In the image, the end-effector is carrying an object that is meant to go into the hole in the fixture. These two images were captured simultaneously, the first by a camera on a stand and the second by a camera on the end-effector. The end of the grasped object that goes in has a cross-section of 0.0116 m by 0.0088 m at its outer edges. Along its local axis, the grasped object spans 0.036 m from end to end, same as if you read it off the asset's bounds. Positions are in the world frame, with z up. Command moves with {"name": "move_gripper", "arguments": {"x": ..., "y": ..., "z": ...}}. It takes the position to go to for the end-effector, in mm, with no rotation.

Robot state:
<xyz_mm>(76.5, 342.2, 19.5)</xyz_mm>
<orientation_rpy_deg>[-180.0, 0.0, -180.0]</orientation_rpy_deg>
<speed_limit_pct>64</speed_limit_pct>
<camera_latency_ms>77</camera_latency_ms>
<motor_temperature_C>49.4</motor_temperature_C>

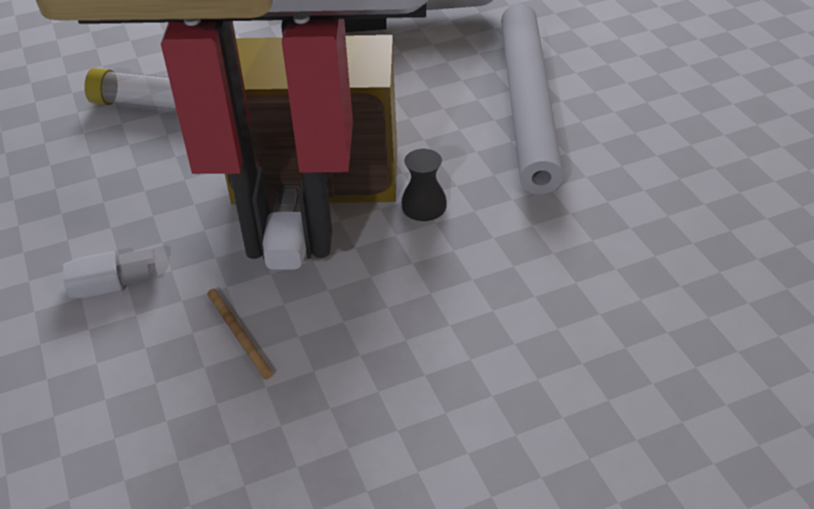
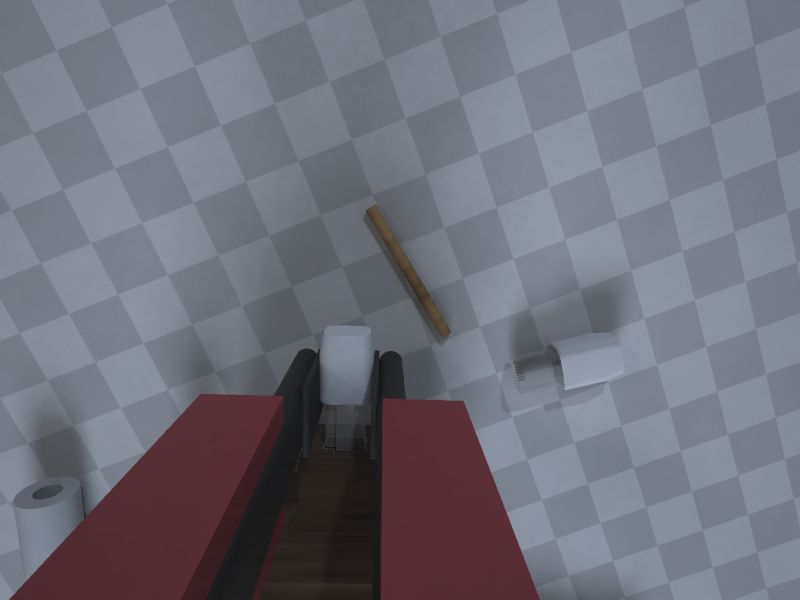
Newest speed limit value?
64%
